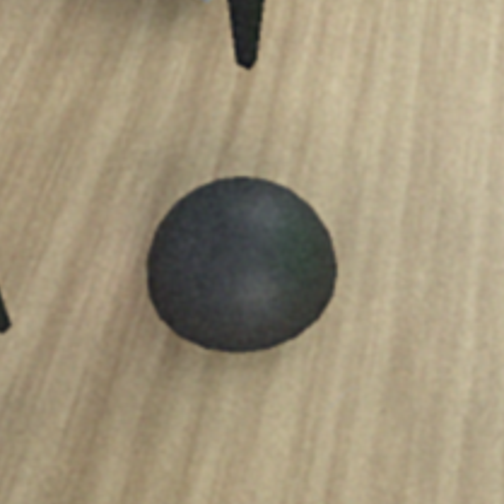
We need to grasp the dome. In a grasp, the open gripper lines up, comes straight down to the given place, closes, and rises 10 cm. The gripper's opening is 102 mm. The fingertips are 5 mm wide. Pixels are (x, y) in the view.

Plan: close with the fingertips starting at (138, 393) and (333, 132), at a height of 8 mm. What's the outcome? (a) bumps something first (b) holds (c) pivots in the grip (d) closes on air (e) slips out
b
